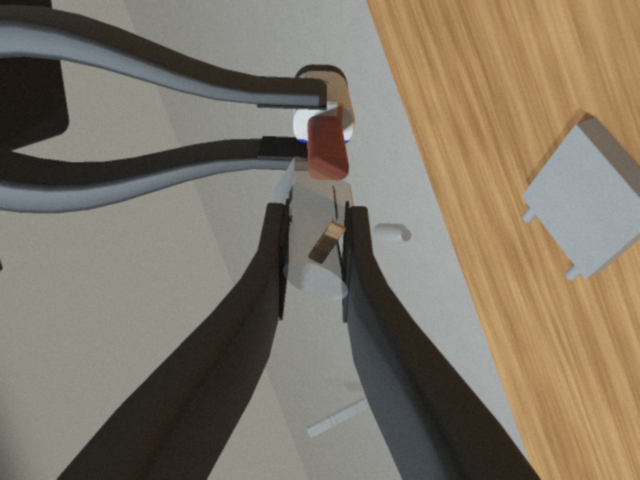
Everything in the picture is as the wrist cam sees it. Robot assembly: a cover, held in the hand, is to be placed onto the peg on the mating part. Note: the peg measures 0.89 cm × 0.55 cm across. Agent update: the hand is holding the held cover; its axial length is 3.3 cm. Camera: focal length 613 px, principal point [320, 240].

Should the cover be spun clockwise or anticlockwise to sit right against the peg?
anticlockwise
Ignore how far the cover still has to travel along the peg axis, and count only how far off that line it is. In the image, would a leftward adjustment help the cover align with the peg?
No
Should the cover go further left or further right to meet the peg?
right
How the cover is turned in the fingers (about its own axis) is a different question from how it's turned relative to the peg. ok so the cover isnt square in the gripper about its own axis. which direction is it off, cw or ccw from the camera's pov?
cw
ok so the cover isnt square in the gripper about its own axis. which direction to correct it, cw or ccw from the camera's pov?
ccw
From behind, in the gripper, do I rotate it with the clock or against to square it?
against
